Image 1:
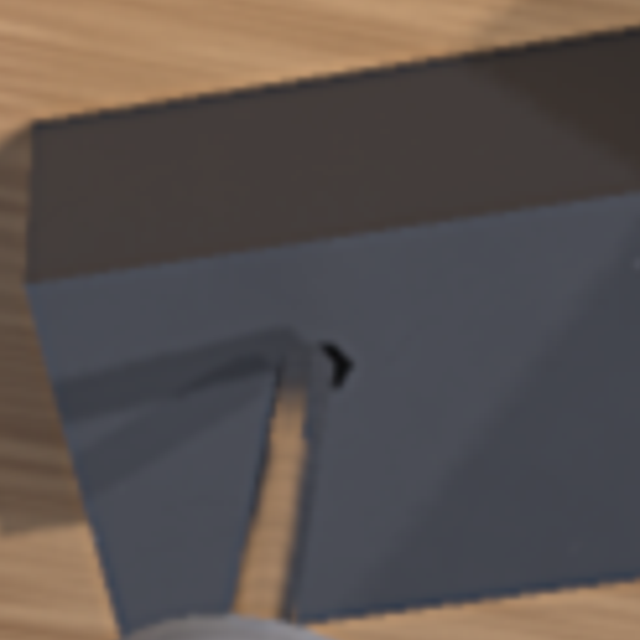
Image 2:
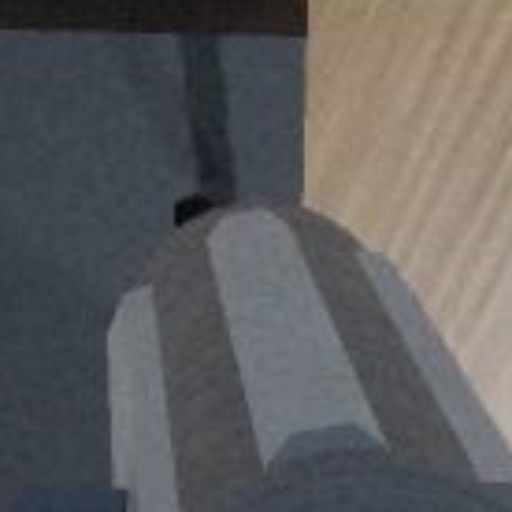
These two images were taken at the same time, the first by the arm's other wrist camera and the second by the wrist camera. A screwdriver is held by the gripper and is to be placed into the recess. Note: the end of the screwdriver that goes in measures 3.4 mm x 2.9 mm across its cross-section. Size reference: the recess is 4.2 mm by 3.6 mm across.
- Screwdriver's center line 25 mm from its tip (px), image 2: [246, 295]
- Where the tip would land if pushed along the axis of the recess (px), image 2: [224, 209]
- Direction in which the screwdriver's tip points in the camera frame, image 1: [0.13, -0.61, 0.78]

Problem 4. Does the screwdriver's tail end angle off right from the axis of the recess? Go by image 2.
Yes
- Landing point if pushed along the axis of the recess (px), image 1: [303, 337]
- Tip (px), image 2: [222, 219]
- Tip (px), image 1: [305, 363]
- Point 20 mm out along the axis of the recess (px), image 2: [179, 302]
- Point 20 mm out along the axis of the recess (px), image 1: [337, 595]
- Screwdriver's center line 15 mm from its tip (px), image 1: [281, 513]

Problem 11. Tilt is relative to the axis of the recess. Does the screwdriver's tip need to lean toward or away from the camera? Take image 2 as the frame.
It needs to lean toward the camera.
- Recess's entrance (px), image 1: [320, 368]

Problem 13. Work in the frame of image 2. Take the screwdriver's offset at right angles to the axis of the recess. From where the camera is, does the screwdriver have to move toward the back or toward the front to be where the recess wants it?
back
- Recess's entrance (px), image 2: [194, 215]

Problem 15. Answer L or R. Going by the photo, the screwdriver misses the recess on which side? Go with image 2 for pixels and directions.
R

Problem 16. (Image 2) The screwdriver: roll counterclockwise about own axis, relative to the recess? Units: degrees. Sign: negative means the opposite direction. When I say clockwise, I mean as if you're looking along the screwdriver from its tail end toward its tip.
1

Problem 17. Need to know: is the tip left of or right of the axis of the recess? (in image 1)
Left

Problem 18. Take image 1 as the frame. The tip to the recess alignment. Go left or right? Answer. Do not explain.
Right

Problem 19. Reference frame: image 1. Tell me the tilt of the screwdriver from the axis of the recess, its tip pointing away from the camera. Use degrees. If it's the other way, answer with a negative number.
6

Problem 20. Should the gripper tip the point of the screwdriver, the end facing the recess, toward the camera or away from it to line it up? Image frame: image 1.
Toward the camera
